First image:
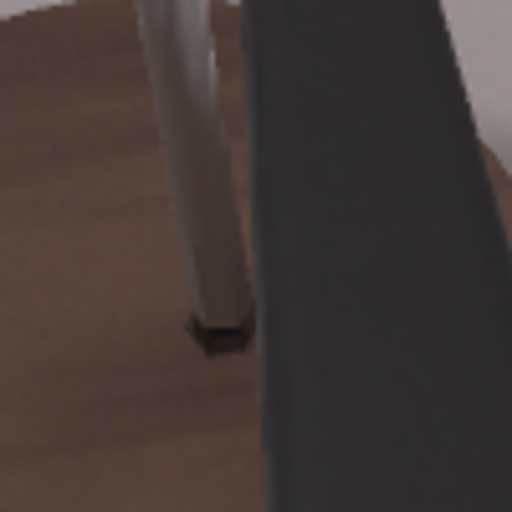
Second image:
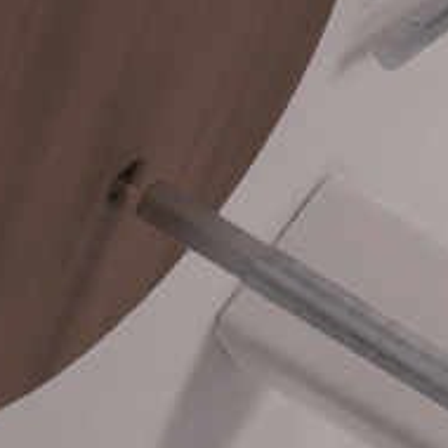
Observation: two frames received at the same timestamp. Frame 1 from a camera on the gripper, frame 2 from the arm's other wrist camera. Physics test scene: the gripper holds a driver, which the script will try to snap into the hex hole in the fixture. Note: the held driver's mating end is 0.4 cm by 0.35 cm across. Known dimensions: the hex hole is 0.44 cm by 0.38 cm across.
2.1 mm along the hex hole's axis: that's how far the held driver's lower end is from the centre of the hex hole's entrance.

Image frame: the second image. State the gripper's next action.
Twist the driver 6.0° counterclockwise, as seen from its tail end. Then slide it straight in.
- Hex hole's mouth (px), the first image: (224, 322)
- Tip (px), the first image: (221, 305)
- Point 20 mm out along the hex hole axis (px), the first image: (194, 143)
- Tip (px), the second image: (149, 198)
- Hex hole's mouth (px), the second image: (126, 183)
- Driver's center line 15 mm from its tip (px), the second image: (315, 299)
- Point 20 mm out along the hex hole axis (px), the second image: (346, 318)
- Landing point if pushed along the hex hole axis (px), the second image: (126, 183)
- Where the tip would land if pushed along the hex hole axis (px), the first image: (224, 323)

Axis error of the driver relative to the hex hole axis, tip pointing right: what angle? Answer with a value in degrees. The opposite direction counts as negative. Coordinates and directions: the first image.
0.0
